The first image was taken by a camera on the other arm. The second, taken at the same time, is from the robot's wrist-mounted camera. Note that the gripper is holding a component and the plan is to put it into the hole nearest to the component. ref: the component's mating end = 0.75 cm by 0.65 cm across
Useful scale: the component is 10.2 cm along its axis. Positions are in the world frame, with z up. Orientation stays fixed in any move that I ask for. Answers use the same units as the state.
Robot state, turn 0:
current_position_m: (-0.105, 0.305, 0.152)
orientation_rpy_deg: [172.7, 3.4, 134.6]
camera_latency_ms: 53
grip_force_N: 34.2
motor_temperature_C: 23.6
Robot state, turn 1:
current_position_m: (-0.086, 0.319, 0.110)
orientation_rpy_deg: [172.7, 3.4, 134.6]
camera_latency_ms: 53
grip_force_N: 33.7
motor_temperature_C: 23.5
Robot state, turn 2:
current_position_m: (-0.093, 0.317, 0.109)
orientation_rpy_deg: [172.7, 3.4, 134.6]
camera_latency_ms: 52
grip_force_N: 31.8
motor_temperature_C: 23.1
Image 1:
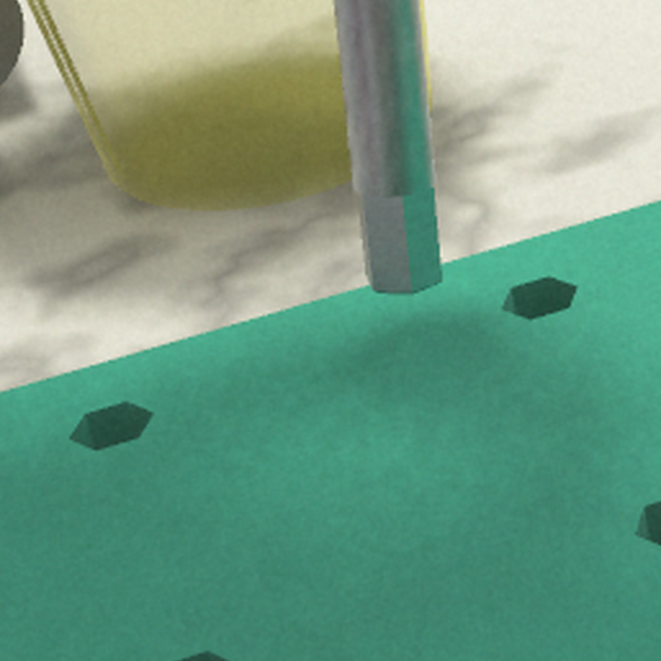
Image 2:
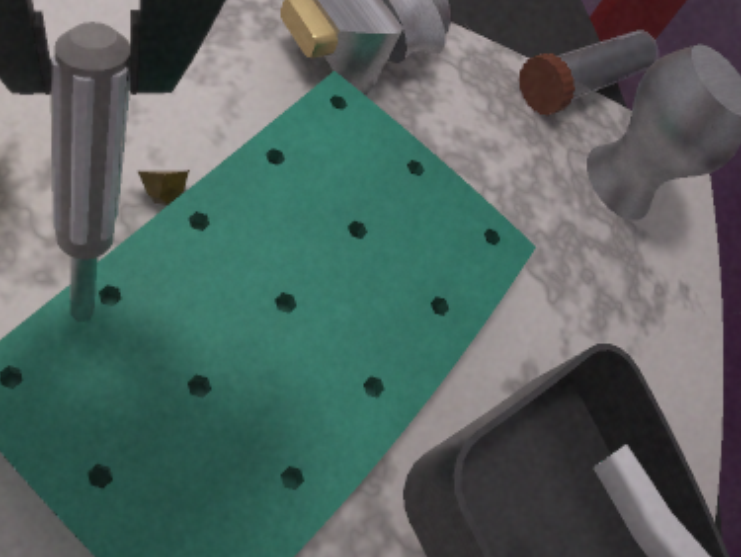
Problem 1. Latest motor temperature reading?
23.1 C
